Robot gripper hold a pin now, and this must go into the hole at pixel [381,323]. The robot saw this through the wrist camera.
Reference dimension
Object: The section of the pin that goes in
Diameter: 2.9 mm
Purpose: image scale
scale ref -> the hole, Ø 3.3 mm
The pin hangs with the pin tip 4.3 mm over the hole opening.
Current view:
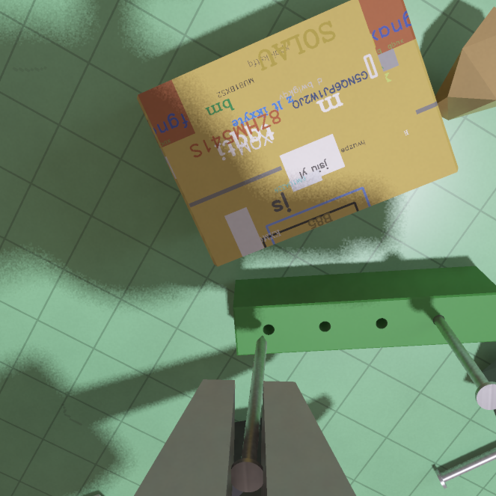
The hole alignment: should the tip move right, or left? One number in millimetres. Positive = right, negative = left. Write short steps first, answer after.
Tip at (262,336), hole at (381,323)
Gap along the axis ≈ 4.3 mm
Pushed straight in, it lands at (262,328)
Its miss has a component of 117.4 px left
Scale that way ≈ 3.59 px/mm
Offset = 117.4 / 3.59 = 32.7 mm
=> 32.7
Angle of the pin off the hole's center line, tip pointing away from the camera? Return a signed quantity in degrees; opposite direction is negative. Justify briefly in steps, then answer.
Tip at (262,336)
50 mm back along its center line: (249,453)
If it were straight, that would be at (265,460)
The difference has a component of 9.6 px towards the camera
At about 4.53 px/mm, that's 9.6 / 4.53 = 2.1 mm
Its rear end leans asin(2.1 / 50) = 2° that way, so its tip points away from the camera
=> 2
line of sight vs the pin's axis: 26 degrees
